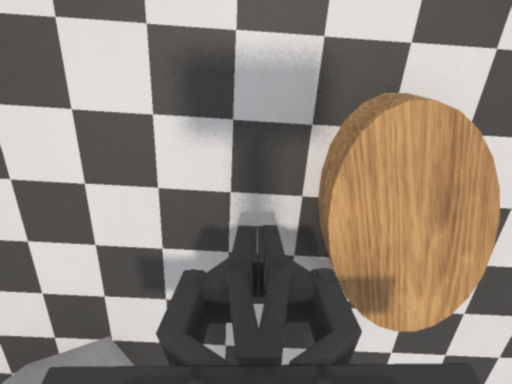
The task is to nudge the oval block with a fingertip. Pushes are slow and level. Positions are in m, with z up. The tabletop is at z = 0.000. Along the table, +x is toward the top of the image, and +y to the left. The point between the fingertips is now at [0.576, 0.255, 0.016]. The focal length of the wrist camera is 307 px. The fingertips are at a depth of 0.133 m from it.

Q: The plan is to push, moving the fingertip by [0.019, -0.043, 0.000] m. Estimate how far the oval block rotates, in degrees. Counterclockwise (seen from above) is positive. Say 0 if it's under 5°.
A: -13
